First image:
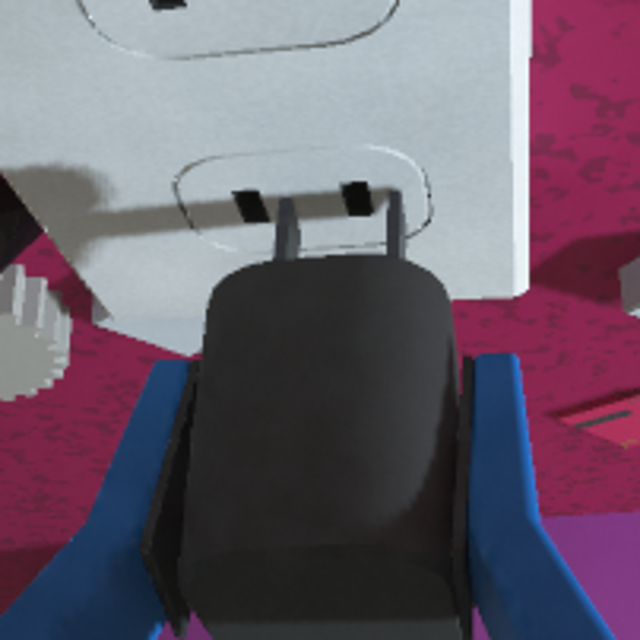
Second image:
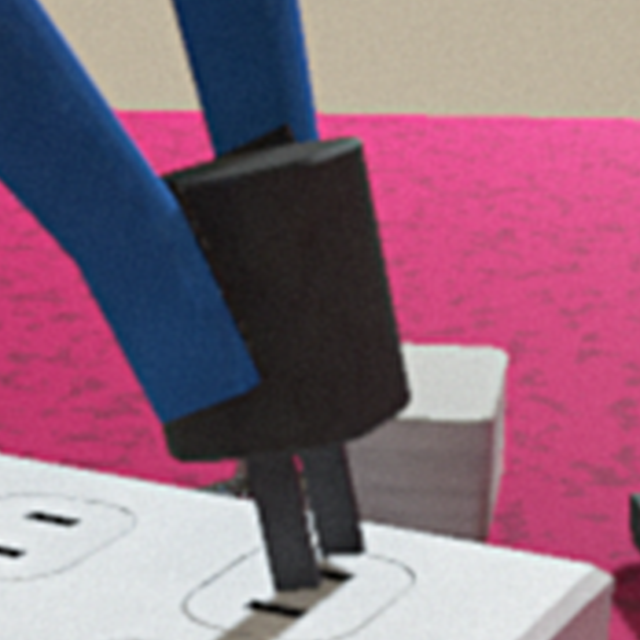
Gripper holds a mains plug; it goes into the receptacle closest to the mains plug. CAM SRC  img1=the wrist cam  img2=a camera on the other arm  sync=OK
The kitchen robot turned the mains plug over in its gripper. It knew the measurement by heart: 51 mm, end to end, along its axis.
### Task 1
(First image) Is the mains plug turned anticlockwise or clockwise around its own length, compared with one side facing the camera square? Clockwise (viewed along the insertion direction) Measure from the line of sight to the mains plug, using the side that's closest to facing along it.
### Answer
anticlockwise

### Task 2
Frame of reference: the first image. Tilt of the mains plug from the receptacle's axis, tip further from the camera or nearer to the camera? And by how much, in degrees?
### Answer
further, 13°

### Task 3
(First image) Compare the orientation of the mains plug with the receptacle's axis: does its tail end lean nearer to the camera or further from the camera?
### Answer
nearer

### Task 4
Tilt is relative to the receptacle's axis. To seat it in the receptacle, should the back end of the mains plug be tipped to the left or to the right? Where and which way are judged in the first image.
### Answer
right
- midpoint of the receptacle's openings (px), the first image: (304,203)
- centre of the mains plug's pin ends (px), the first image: (343,209)
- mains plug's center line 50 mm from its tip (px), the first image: (328,609)
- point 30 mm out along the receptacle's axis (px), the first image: (299,448)
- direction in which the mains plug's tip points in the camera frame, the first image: [-0.07, -0.85, 0.53]
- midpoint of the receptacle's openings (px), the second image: (299,591)
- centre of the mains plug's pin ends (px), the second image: (321,573)
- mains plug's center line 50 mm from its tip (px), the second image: (236,174)
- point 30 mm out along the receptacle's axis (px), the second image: (300,357)
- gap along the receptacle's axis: 0.8 mm
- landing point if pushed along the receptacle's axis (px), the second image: (321,579)
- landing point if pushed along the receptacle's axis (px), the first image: (343,203)

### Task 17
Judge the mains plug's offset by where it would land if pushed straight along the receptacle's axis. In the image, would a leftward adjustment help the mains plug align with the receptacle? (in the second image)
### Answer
Yes

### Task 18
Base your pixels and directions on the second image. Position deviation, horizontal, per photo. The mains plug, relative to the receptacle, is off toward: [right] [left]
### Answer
Right

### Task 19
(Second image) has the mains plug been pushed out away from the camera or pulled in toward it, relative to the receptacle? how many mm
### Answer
pushed out away from the camera, 3.8 mm

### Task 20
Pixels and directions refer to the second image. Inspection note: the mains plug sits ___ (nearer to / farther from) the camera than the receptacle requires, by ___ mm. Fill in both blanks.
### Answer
Farther from, 3.8 mm
